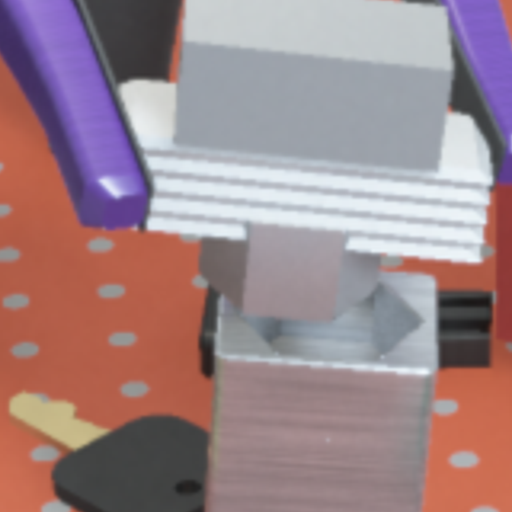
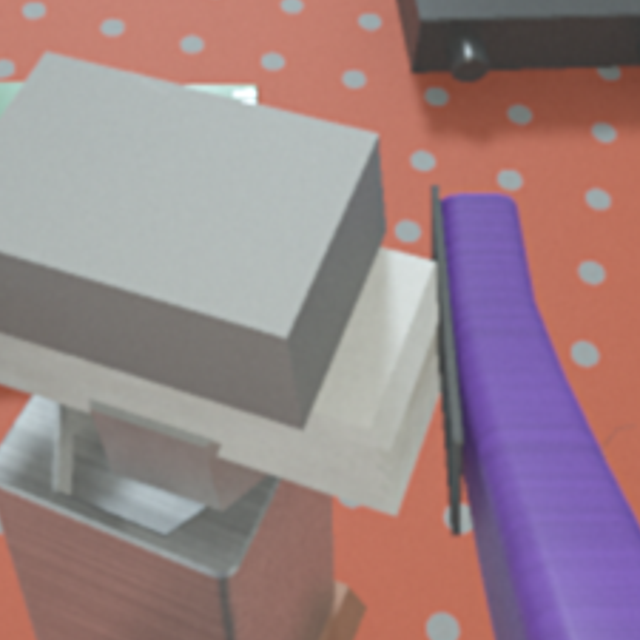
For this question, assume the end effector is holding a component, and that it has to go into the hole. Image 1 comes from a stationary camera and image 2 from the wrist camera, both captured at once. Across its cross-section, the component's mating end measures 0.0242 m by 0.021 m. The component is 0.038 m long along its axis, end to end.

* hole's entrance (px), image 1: (329, 313)
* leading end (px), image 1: (286, 285)
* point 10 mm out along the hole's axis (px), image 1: (334, 250)
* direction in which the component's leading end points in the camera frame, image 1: [-0.17, 0.87, 0.46]
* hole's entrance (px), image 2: (161, 419)
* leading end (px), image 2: (212, 406)
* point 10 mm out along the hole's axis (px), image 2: (152, 365)
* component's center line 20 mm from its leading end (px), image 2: (184, 298)
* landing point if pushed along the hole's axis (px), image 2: (215, 430)
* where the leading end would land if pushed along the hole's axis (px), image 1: (284, 314)
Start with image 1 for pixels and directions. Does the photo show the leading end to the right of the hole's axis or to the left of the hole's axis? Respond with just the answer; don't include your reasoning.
left
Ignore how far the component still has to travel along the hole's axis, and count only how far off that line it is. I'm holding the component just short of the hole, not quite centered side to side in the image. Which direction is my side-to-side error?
Leftward.
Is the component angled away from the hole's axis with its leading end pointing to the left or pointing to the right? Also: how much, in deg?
left, 2 degrees
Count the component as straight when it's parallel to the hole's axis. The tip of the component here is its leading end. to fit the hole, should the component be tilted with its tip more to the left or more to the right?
right
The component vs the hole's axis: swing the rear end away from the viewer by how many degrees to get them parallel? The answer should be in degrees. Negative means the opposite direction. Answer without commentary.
-4
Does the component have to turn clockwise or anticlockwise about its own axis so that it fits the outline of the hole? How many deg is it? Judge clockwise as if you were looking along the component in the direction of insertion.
clockwise, 2 degrees
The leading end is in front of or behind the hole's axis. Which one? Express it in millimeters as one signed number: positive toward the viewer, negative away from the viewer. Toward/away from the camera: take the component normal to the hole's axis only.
1.1
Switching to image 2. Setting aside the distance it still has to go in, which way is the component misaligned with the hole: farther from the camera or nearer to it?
Nearer
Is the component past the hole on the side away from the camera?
No
